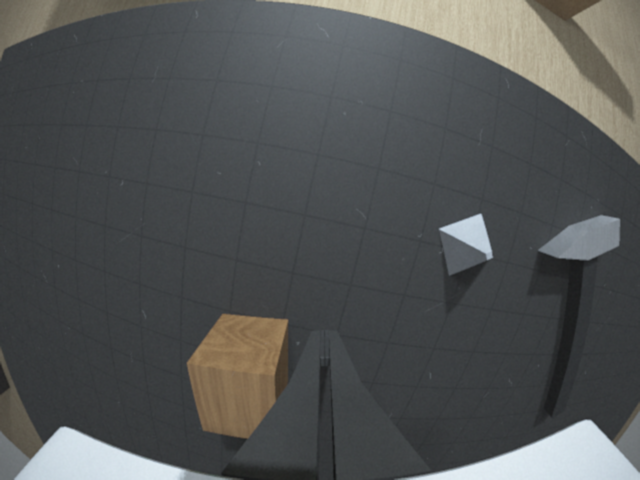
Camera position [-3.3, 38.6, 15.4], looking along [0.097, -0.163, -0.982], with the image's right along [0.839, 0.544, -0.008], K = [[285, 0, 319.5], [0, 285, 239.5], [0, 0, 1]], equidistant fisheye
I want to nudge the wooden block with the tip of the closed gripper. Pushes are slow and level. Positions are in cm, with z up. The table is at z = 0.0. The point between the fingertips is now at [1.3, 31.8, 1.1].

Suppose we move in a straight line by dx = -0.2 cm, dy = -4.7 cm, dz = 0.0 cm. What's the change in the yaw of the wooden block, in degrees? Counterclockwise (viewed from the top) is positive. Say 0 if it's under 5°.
-18

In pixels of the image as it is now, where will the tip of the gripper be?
[280, 383]
